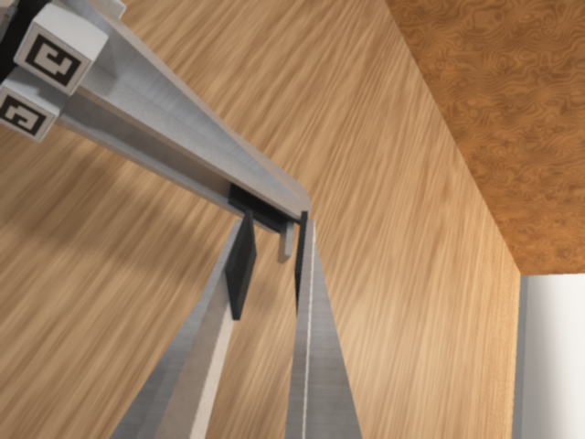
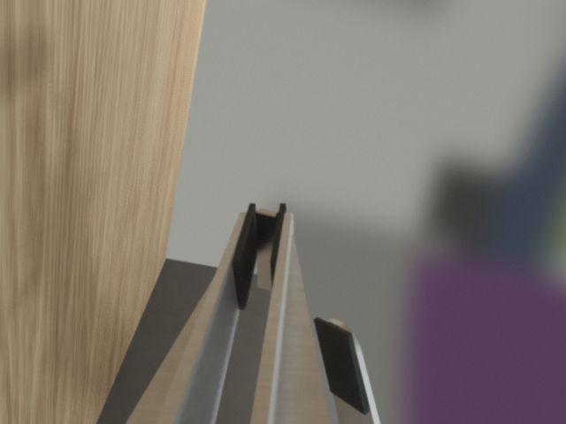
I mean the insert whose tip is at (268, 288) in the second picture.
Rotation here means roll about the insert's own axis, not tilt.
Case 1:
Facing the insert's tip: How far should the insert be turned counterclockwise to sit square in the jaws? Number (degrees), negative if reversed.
-18

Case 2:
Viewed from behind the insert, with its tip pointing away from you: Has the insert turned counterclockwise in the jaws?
no
